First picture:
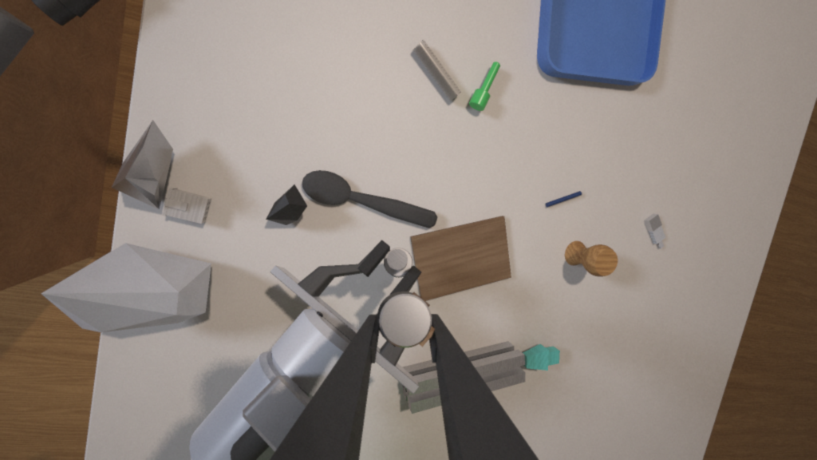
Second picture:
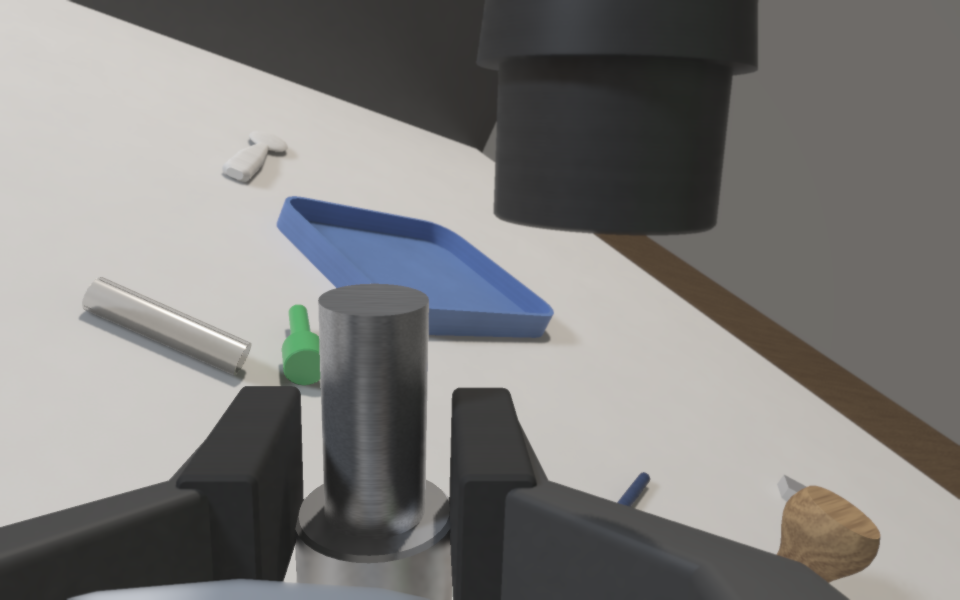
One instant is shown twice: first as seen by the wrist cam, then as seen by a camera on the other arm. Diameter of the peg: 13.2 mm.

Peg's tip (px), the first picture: (397, 259)
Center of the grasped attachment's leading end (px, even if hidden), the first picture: (398, 313)
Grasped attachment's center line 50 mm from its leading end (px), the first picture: (401, 316)
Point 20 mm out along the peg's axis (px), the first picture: (396, 257)
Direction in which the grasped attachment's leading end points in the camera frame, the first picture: [-0.06, 0.20, 0.98]
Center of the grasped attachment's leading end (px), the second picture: (602, 220)
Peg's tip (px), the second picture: (374, 298)
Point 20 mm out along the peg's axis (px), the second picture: (373, 128)
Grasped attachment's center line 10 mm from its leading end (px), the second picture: (610, 97)
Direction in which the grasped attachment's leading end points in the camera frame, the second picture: [-0.03, 0.97, 0.23]
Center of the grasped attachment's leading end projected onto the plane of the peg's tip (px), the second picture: (587, 382)
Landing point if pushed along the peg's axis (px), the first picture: (398, 311)
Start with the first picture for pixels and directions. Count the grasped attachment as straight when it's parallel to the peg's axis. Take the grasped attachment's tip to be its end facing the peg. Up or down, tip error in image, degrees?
Down 3.1°
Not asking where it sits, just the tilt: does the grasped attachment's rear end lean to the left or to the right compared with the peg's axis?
Right
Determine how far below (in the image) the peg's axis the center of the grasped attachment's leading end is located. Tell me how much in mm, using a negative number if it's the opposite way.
+32
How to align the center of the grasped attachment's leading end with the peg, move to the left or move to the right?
Left
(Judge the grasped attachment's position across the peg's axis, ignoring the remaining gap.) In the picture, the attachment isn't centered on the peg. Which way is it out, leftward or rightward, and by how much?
Rightward, 1 mm
